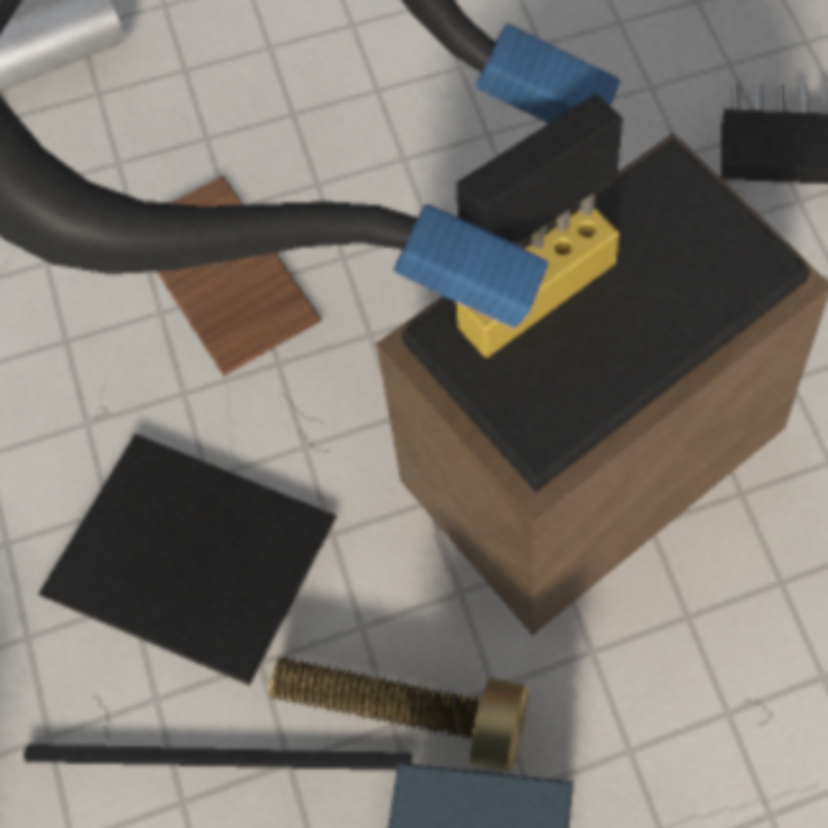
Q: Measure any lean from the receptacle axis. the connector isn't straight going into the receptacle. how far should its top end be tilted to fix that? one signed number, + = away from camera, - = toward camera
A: -6°

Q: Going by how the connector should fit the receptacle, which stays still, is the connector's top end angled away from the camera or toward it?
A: The top end is angled 6 degrees away from the camera.

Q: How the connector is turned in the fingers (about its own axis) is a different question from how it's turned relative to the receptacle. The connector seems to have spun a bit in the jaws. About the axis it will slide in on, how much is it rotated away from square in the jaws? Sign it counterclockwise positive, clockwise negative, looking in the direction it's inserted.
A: -31°

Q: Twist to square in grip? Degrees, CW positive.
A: -31°
